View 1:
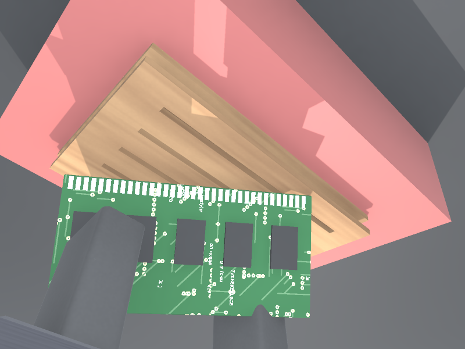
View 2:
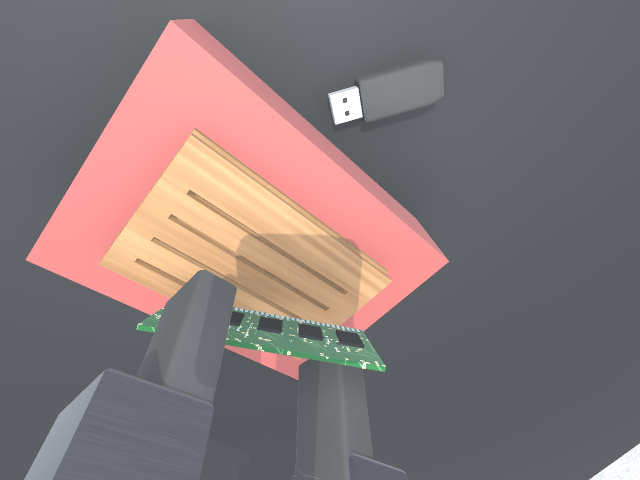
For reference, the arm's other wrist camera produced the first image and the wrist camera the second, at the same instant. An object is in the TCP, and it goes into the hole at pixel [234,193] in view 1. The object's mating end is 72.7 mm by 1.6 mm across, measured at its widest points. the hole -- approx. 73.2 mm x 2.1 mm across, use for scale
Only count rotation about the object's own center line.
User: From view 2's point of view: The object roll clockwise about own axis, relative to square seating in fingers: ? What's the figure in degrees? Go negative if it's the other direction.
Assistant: -23.9
